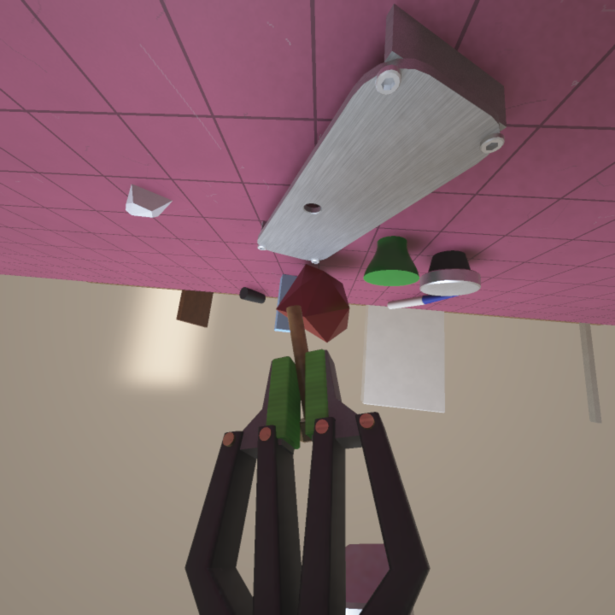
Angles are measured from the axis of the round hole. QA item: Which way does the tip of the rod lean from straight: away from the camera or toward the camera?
The tip leans 5° away from the camera.

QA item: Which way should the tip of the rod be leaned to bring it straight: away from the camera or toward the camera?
The tip should be leaned 5° toward the camera.

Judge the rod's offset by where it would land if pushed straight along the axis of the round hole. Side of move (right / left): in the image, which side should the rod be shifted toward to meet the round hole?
Right

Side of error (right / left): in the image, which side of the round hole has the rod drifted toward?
Left

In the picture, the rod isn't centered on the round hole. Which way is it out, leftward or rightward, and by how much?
Leftward, 4.2 mm

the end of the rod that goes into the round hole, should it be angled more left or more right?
right

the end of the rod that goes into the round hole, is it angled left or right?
left
